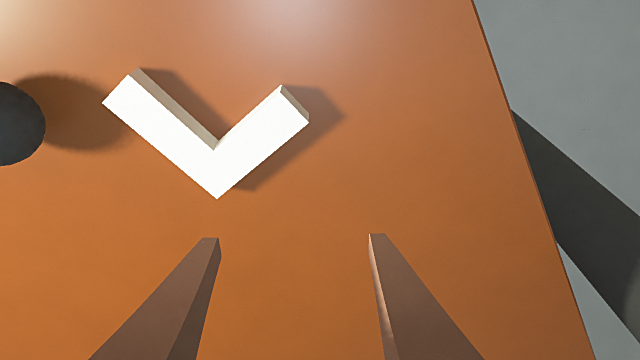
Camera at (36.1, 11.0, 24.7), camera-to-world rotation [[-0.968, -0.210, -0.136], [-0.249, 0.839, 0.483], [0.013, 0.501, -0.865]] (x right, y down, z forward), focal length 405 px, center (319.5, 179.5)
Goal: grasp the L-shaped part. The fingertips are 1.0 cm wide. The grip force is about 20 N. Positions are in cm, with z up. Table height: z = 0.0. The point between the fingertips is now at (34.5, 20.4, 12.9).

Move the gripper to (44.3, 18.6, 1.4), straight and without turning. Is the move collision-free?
Yes

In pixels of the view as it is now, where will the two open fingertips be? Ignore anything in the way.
(88, 56) and (187, 53)

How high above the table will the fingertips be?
1.4 cm

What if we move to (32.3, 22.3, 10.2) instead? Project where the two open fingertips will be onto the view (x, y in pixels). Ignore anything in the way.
(274, 248) and (395, 245)

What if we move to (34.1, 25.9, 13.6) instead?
(207, 357) and (337, 353)

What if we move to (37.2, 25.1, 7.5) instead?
(176, 238) and (280, 236)

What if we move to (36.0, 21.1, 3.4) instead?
(224, 143) and (320, 141)
